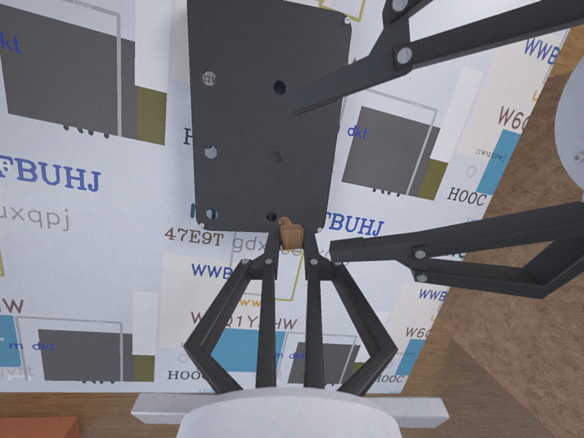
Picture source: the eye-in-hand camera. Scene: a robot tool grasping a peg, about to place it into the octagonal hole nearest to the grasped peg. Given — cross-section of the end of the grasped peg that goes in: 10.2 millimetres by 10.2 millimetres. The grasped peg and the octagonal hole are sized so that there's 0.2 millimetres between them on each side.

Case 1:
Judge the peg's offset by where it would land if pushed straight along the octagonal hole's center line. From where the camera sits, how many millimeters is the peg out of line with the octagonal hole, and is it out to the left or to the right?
10.4 mm, to the right
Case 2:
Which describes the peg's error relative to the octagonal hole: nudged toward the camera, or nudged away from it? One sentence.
It's nudged away from the camera.
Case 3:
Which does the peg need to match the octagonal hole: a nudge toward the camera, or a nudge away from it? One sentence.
It needs a nudge toward the camera.
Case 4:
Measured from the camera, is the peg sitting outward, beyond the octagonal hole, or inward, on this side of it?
Outward
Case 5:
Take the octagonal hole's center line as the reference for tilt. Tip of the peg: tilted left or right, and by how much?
Left by 3°
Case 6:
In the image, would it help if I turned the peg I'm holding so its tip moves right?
Yes
